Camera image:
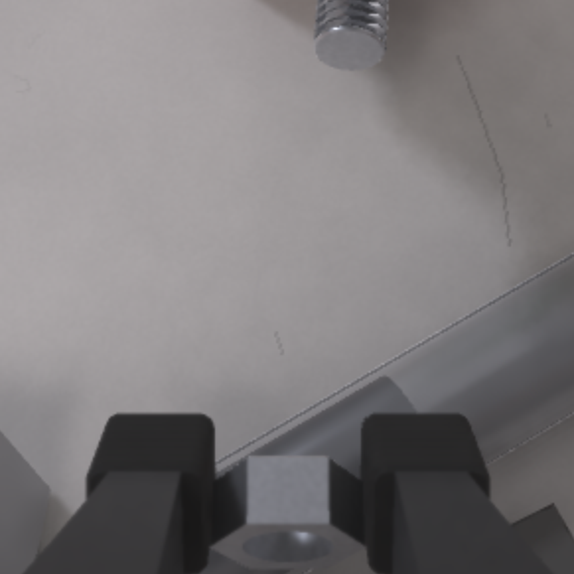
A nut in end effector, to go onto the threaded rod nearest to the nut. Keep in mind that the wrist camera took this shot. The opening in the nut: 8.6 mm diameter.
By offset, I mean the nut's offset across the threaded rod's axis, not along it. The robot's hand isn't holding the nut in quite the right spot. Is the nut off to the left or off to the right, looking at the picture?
It's off to the left.
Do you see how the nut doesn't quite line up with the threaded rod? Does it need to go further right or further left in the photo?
It needs to go further right.
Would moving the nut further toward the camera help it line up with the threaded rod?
Yes
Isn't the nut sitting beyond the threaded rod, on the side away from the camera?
Yes
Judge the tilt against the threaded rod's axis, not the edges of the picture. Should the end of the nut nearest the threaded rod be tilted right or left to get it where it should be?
right
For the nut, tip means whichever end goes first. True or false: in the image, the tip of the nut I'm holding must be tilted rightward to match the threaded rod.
True
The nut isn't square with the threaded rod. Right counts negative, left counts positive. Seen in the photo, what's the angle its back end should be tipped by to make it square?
4°
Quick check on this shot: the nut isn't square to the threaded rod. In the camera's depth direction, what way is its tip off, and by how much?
Away from the camera, 6°
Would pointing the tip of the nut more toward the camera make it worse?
No
